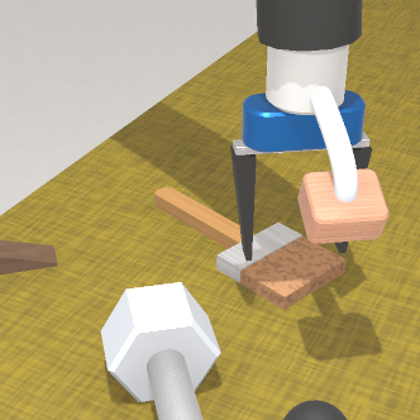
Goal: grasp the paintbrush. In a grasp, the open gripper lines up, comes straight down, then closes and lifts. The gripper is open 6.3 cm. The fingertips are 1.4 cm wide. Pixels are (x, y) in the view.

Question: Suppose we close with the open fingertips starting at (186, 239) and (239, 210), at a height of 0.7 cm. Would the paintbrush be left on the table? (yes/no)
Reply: no
